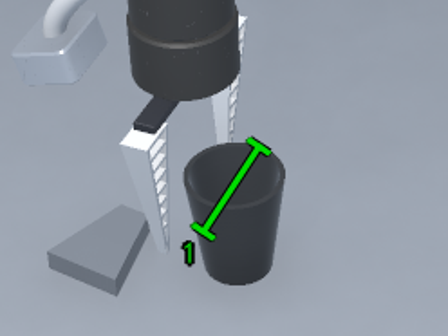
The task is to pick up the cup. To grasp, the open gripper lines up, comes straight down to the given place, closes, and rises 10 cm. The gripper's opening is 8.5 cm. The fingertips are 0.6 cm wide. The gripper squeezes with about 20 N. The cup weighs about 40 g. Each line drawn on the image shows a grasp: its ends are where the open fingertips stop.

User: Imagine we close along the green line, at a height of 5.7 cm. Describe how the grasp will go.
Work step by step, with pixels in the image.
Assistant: Open fingertips: (203, 231) and (259, 146)
Way in: clear.
The fingers overlap it by 1.5 cm from their tips.
Width at the pads: 6.0 cm
Once gripped, the pads press on it head-on.
Weight: about 40 g
Center of mass: (236, 221), 0.5 cm horizontally from the middle of where it's gripped
The pads can hold that.
Answer: It's held firmly, and lifts cleanly.
